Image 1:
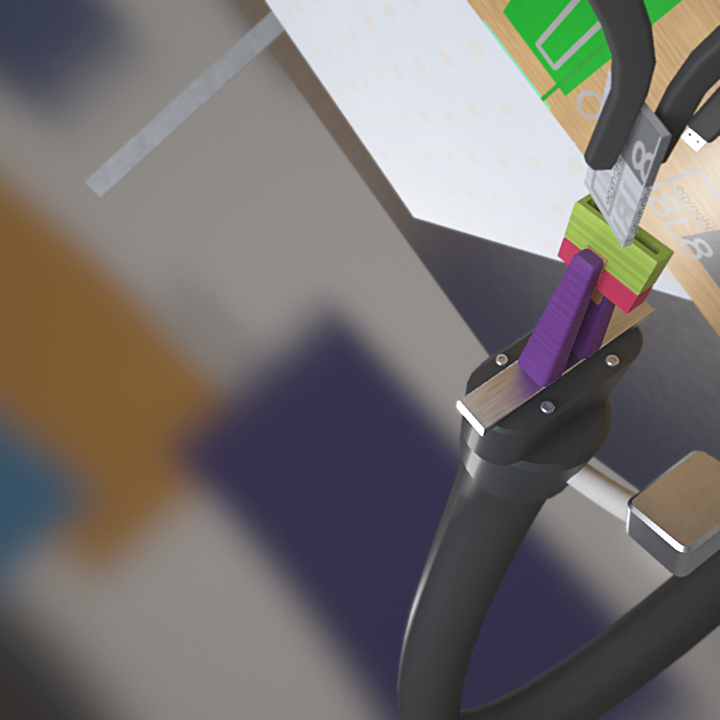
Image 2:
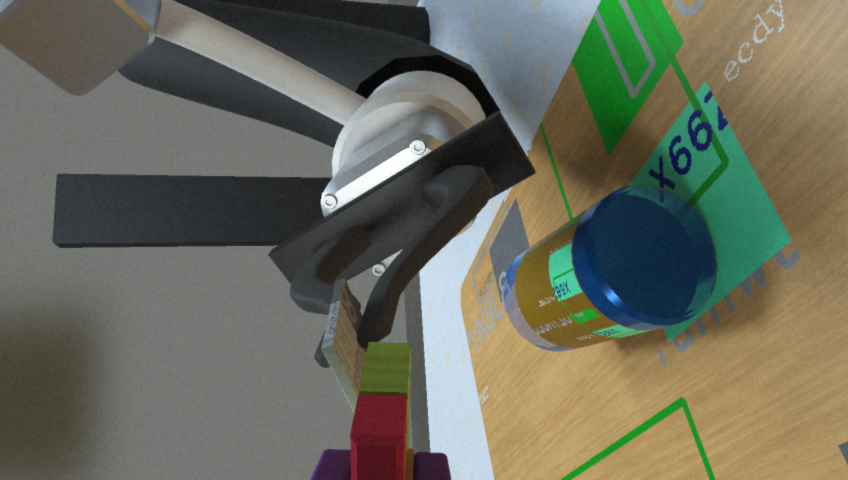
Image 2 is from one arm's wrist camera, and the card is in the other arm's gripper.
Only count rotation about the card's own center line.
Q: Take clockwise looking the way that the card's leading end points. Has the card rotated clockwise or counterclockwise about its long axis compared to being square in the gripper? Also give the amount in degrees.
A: 11° counterclockwise
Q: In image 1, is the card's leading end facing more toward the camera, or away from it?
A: Away
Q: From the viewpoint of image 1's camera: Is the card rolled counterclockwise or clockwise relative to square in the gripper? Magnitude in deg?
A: 11° counterclockwise
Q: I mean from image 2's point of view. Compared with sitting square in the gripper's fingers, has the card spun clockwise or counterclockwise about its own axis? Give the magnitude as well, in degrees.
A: 11° clockwise
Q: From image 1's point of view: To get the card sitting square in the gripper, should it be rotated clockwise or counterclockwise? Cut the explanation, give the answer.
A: Clockwise
